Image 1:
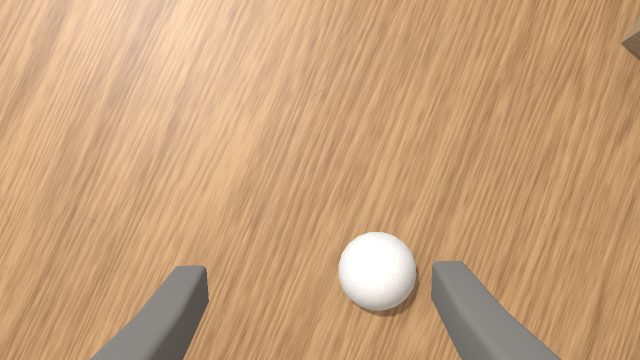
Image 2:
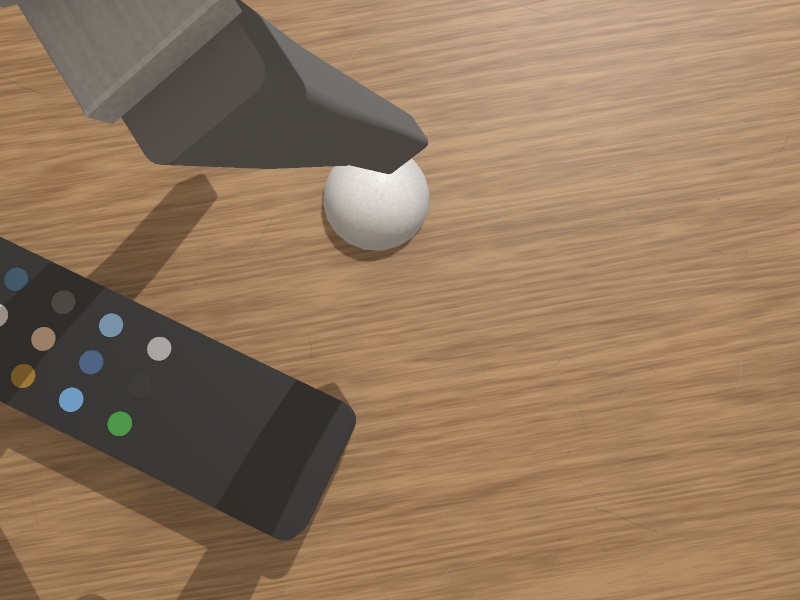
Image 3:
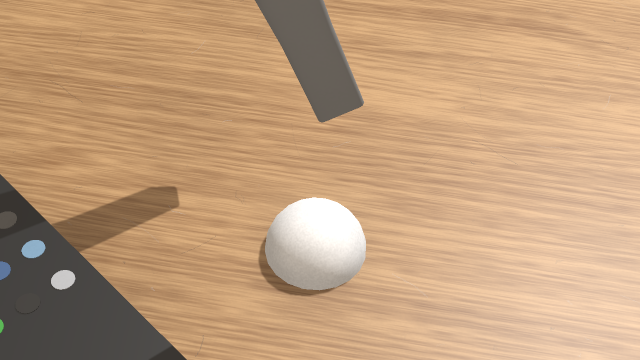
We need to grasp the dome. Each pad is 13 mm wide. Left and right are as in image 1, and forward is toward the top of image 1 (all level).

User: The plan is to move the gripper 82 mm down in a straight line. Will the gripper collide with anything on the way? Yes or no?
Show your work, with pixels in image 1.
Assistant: Path of the gripper's tip: (319, 283) to (319, 268)
Height above the table: 77 mm to -5 mm
After 61 mm, a finger hits the dome at (399, 281).
Answer: Yes
